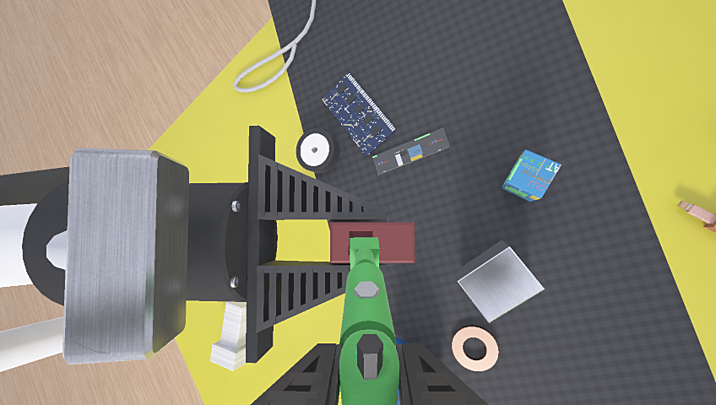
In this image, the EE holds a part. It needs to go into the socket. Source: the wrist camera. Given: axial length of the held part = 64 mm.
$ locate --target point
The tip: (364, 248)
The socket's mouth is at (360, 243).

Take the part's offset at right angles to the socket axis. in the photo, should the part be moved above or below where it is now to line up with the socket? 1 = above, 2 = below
1

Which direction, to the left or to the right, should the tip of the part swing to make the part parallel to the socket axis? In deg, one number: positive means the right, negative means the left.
2

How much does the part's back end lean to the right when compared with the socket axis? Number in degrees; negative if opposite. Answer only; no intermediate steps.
2

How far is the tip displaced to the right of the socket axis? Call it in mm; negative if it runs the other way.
2

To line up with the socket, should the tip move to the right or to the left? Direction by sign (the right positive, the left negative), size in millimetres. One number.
-2

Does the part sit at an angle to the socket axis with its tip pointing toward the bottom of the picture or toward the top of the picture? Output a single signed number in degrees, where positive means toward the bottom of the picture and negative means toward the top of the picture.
-30

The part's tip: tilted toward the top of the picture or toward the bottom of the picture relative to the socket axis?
up
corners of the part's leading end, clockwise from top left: (350, 237), (377, 237), (376, 258), (351, 259)
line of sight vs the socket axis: 4°
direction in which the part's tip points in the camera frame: [-0.03, -0.47, 0.88]
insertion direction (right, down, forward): [0.00, 0.04, 1.00]
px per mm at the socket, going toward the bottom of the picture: 2.1

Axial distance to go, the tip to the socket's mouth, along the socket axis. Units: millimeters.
Hard to tell when looking along the axis: roughly 14 to 29 mm. A side view would help.
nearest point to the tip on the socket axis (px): (359, 246)
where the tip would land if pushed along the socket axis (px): (364, 244)
